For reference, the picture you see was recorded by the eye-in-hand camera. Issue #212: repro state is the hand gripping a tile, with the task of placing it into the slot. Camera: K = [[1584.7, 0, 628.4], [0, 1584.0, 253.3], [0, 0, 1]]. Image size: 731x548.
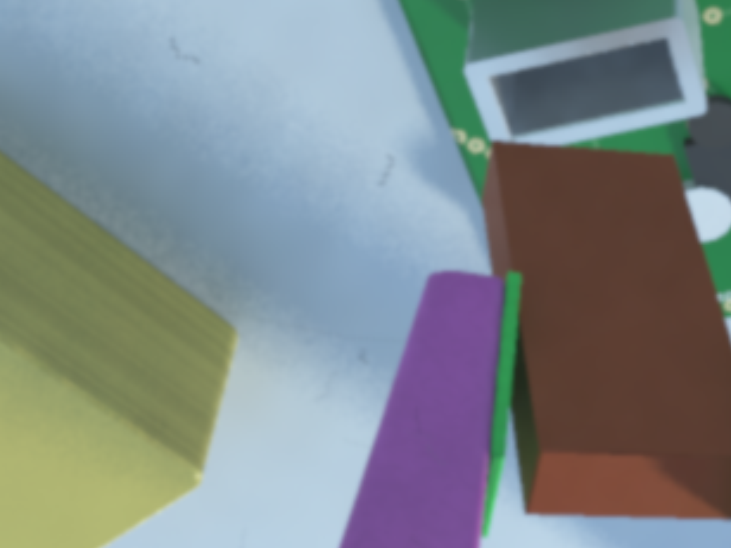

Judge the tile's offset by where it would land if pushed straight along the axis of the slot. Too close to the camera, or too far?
Too far.
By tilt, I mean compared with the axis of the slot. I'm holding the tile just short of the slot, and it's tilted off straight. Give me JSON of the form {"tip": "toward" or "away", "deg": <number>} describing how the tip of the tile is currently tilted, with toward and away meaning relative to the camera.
{"tip": "away", "deg": 3}
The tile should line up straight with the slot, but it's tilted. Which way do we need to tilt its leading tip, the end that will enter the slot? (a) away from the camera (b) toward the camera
b
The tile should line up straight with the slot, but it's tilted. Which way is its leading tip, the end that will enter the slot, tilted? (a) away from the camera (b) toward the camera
a
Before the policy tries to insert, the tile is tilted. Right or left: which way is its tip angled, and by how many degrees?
Left, 8 degrees
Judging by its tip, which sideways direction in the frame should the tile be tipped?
Right
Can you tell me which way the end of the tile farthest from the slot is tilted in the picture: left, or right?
Right
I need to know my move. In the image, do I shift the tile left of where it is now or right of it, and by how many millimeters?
Right of it, 1 mm
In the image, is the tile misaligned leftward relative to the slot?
Yes
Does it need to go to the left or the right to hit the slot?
right
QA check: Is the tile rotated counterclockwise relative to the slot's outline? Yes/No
No
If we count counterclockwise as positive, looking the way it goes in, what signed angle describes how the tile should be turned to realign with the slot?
26°
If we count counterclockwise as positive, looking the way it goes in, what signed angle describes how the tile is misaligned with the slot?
-26°
